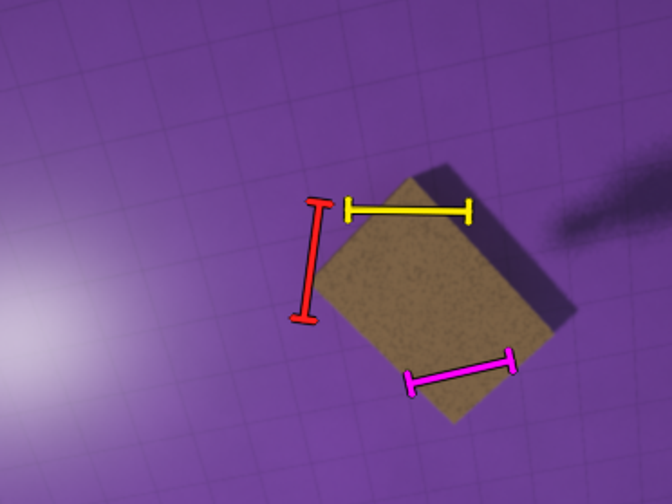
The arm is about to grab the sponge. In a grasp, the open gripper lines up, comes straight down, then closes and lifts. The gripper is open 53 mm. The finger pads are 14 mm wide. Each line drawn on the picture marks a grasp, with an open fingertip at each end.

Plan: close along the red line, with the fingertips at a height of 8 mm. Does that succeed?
No.
